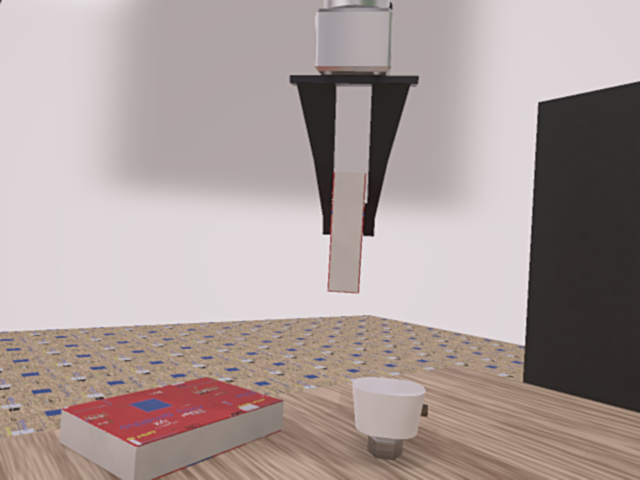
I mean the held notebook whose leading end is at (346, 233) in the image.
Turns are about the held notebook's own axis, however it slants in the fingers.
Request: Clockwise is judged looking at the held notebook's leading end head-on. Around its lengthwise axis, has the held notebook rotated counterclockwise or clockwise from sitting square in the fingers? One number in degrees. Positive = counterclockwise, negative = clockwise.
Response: -1.0
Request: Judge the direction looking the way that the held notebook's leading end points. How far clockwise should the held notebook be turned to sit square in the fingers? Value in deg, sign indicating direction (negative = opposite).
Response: 1.0
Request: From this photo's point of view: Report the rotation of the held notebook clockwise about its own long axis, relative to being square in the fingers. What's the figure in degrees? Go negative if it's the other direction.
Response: 1.0
